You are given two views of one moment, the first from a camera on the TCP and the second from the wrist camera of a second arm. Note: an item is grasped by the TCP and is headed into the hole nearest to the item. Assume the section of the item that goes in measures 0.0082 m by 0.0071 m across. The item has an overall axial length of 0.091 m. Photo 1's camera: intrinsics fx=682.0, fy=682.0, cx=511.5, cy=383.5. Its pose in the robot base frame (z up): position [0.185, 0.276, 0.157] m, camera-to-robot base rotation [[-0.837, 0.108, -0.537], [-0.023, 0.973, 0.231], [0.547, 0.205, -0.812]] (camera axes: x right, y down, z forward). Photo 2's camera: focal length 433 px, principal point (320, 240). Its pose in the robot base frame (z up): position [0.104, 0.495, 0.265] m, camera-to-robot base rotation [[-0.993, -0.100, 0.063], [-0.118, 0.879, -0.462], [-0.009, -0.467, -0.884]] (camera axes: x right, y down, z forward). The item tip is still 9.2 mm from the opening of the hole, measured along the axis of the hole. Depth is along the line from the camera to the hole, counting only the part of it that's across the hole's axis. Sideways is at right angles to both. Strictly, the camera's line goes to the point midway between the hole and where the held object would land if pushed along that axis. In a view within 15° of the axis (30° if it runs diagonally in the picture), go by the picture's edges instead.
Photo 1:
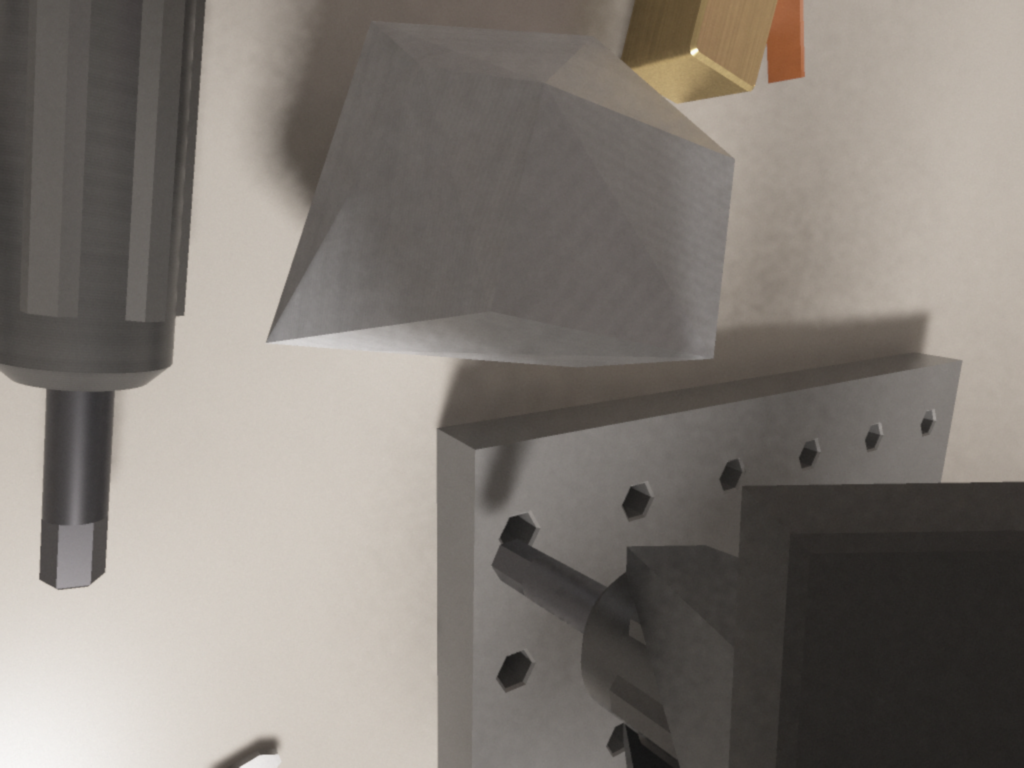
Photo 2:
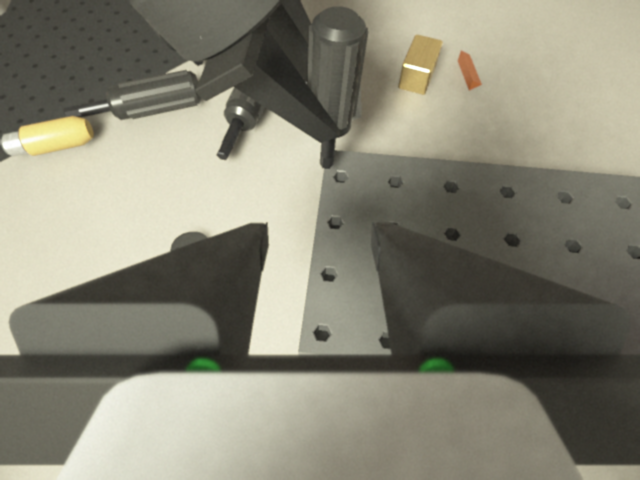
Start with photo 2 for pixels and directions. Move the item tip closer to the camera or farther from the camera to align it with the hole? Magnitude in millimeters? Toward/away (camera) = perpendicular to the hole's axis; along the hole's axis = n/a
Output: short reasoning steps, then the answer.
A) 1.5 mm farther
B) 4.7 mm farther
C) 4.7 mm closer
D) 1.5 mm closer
Photo 2: tip at (326, 164), hole at (340, 176)
Photo 1: tip at (507, 558), hole at (519, 533)
Let g be the gap along the axis, d the offset away from photo 2's camera, and s the offset to the right in photo 2
s ≈ -8.8 mm
In photo 2 it looks 6.5 mm out along the axis: 0.59 g + 0.81 d + 0.02 s = 6.5
In photo 1 it looks 0.7 mm out along the axis: 0.67 g - 0.52 d + 0.53 s = 0.7
Solving: g = 9.2 mm, d = 1.5 mm
=> D
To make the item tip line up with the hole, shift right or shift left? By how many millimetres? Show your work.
Tip at (326, 164), hole at (340, 176)
Gap along the axis ≈ 9.2 mm
Pushed straight in, it lands at (326, 174)
Its miss has a component of 14.6 px left
Scale that way ≈ 1.65 px/mm
Offset = 14.6 / 1.65 = 8.8 mm
=> right, 8.8 mm
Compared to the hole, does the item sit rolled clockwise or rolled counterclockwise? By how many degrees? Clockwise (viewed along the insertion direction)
0 degrees
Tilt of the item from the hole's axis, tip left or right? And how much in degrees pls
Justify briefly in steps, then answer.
Tip at (326, 164)
50 mm back along its center line: (332, 97)
If it were straight, that would be at (326, 101)
The difference has a component of 5.7 px right
At about 2.04 px/mm, that's 5.7 / 2.04 = 2.8 mm
Its back end leans asin(2.8 / 50) = 3° that way, so its tip points left
=> left, 3 degrees
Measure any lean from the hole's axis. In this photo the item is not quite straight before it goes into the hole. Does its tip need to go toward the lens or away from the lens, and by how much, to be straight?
Away from the lens, 3°
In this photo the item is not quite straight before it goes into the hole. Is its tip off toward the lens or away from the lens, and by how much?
Toward the lens, 3°
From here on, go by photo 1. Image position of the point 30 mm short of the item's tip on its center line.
(622, 626)
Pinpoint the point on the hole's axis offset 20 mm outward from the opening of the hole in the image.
(580, 575)
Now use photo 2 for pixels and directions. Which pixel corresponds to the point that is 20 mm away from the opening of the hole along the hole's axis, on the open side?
(341, 155)
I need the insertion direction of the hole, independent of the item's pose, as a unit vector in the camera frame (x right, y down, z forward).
[0.01, 0.47, 0.88]
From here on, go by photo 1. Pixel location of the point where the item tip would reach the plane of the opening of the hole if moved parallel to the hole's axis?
(482, 539)
